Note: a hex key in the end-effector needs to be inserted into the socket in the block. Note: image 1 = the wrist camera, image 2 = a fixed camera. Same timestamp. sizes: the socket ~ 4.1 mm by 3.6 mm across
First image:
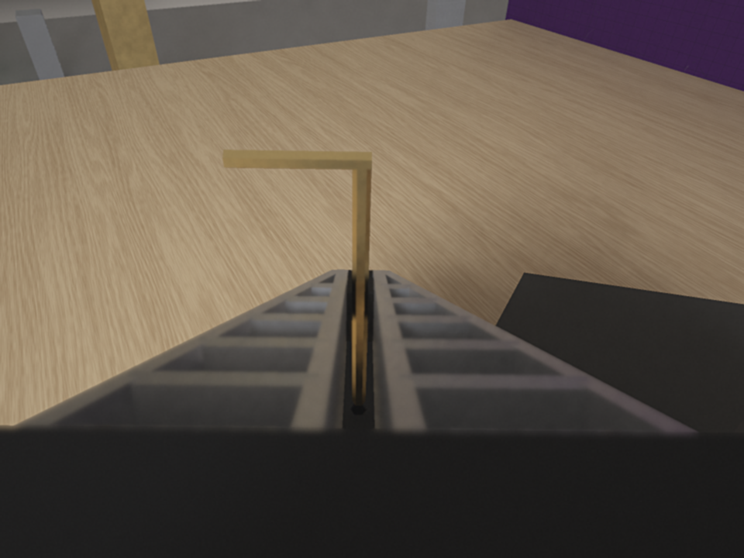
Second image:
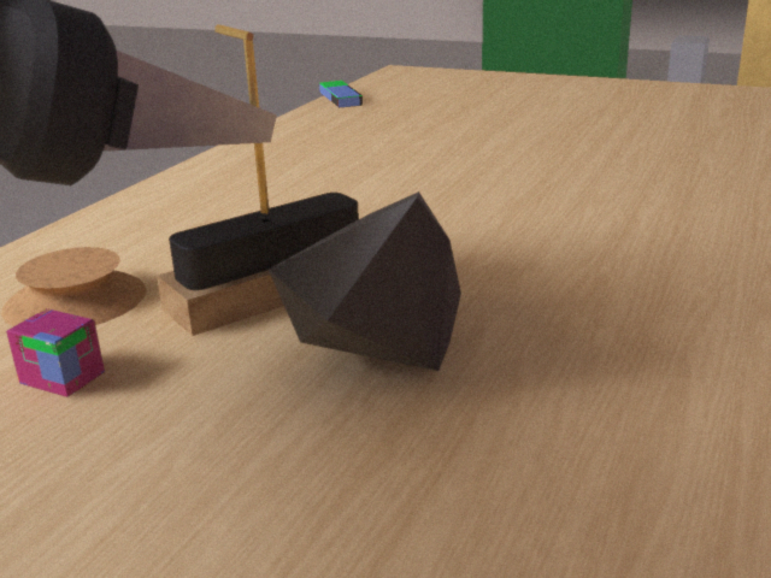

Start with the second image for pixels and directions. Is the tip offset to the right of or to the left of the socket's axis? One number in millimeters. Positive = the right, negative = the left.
0.0
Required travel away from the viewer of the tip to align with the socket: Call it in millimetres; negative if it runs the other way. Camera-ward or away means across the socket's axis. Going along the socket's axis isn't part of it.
0.0
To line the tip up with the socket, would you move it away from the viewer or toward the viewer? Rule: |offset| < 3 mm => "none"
none
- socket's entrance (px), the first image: (358, 408)
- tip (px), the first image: (358, 401)
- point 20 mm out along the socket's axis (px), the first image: (359, 363)
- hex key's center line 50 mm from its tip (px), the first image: (360, 264)
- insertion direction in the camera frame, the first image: [-0.02, 0.77, 0.63]
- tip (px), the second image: (265, 212)
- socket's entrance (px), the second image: (266, 220)
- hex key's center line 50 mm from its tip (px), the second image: (253, 99)
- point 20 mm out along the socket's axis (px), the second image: (261, 176)
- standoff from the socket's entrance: 3.6 mm
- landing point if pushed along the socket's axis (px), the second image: (266, 220)
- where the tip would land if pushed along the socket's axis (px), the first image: (358, 408)
